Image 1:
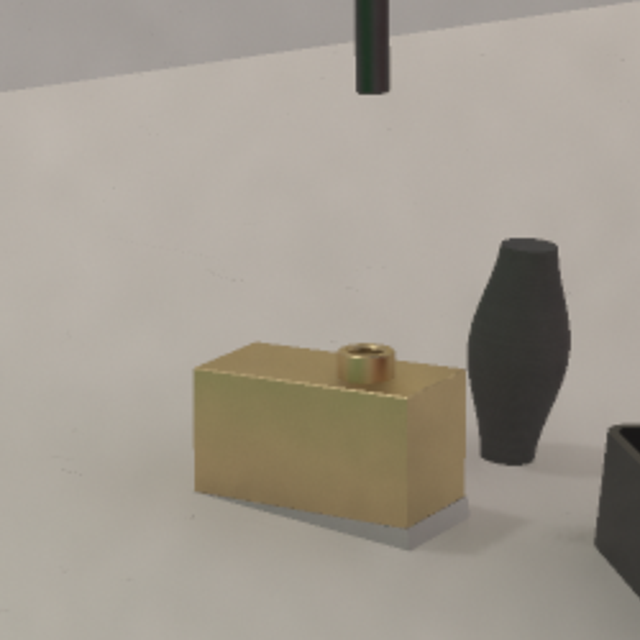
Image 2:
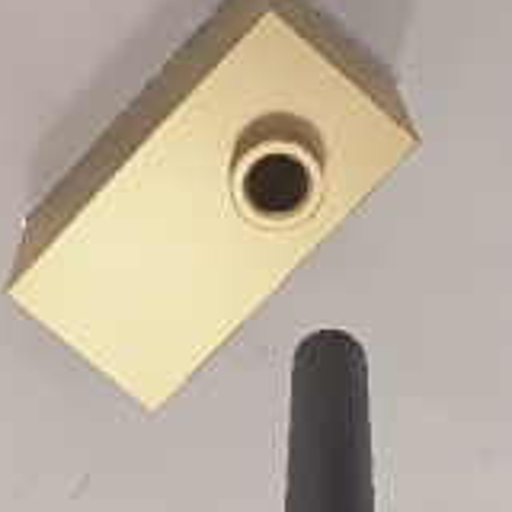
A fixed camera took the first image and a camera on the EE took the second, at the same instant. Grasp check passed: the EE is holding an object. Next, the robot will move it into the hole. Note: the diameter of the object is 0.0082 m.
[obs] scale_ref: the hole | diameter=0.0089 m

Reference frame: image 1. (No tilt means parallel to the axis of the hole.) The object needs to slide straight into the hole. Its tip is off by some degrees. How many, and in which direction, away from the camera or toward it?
4 degrees, toward the camera.
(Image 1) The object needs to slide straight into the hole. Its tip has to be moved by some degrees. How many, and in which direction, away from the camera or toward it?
4 degrees, away from the camera.
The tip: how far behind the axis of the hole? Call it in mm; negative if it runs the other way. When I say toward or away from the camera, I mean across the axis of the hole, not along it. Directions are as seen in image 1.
-2.8
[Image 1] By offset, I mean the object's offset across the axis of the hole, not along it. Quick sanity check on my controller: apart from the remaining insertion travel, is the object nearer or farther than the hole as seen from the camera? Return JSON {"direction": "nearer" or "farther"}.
{"direction": "nearer"}
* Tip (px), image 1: (373, 93)
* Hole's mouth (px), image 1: (366, 349)
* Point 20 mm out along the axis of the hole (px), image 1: (366, 272)
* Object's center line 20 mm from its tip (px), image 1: (371, 10)
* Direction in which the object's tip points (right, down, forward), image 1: [0.07, 0.98, 0.21]
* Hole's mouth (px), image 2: (277, 186)
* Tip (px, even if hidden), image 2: (329, 361)
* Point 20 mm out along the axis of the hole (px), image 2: (283, 231)
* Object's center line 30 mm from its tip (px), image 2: (329, 491)
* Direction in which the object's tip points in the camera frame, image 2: [0.07, -0.31, 0.95]
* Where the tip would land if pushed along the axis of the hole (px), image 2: (298, 181)
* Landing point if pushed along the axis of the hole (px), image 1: (372, 352)
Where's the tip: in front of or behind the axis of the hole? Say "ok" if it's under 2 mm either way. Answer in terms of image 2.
ok
